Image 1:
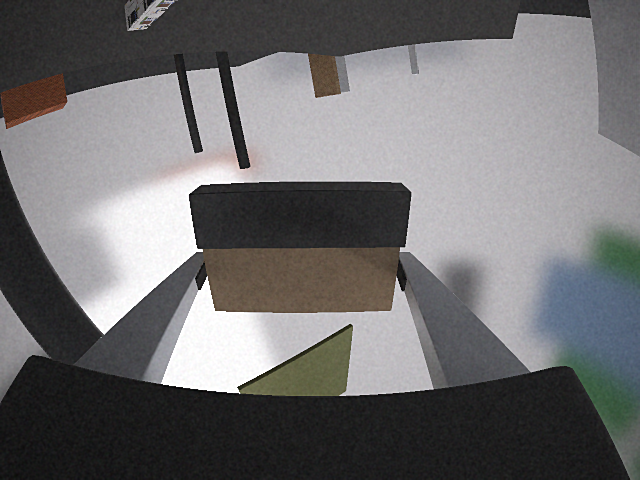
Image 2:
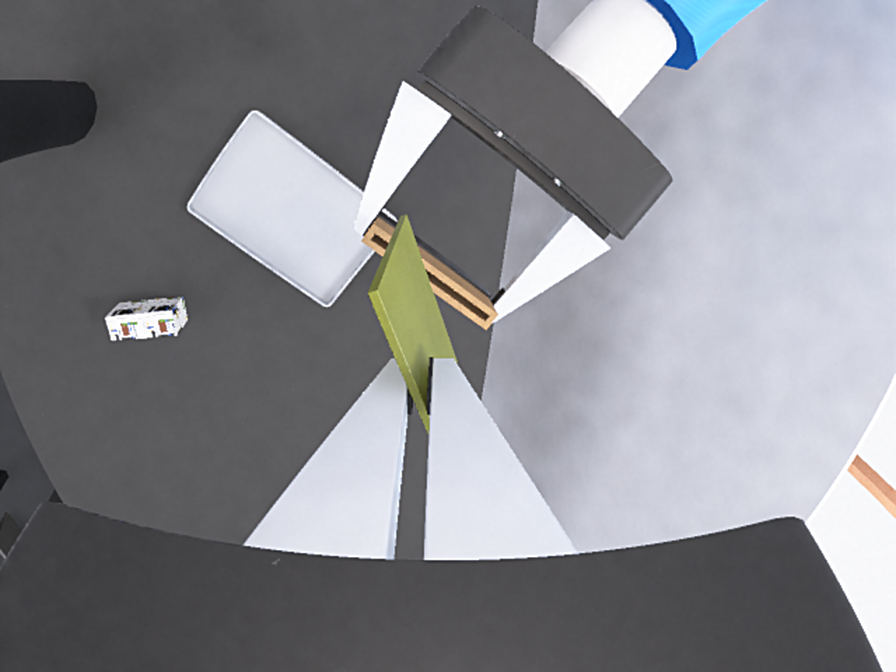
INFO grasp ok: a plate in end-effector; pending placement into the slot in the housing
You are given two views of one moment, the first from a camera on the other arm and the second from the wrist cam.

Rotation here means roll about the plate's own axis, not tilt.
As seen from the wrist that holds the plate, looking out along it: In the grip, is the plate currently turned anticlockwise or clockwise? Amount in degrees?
16.8° anticlockwise
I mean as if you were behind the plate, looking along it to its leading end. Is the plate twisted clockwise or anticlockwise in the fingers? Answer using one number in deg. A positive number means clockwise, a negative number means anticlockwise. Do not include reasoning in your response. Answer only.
-16.8
